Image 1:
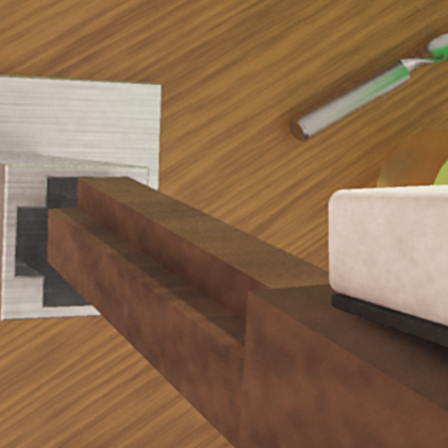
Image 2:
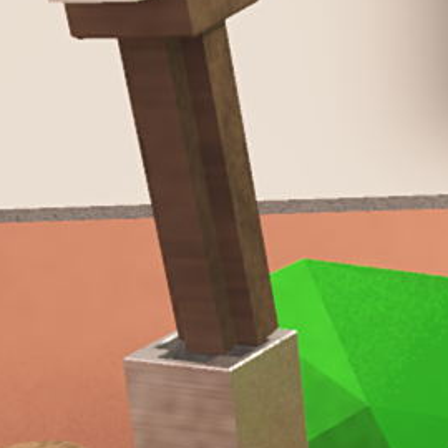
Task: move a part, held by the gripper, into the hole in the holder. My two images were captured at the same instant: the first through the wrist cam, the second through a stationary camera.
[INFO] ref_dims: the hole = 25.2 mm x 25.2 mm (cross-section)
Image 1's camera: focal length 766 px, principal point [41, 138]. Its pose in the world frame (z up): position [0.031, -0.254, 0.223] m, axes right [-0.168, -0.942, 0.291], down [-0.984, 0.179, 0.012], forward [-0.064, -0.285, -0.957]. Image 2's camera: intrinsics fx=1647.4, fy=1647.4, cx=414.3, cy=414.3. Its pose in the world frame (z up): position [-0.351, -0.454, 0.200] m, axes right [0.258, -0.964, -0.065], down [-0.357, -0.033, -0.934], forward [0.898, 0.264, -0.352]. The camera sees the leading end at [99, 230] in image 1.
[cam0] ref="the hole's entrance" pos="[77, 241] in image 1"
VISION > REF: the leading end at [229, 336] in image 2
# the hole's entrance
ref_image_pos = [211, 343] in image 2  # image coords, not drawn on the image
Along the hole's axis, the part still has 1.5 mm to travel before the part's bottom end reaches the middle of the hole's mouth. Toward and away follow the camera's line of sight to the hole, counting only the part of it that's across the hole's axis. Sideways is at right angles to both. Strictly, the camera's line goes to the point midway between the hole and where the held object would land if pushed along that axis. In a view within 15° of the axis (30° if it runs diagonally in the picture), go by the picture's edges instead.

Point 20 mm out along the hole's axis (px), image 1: [116, 257]
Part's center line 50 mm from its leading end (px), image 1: [230, 323]
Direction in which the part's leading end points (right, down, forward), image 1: [-0.29, -0.14, 0.95]
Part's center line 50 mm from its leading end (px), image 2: [191, 138]
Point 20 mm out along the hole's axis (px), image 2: [201, 263]
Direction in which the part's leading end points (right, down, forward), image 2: [0.12, 0.88, 0.46]
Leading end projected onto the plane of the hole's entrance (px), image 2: [230, 342]
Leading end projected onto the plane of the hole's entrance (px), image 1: [96, 229]
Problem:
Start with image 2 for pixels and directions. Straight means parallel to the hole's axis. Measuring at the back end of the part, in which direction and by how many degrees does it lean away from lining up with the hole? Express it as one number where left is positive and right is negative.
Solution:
+4.2°
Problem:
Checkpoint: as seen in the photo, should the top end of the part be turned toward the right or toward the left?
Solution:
right
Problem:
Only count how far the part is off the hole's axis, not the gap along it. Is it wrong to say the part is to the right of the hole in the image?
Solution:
No
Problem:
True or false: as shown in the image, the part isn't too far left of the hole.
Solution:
True
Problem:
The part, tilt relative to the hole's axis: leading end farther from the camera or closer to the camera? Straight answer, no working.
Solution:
Farther
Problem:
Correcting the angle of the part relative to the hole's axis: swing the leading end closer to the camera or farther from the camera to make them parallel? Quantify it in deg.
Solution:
Closer, 6.0°
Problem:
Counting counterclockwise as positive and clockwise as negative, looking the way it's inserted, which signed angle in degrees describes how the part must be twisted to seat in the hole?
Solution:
-2.8°
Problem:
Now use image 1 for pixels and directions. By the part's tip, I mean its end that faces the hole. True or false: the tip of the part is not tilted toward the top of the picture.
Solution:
False
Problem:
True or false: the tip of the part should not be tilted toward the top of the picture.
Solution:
True
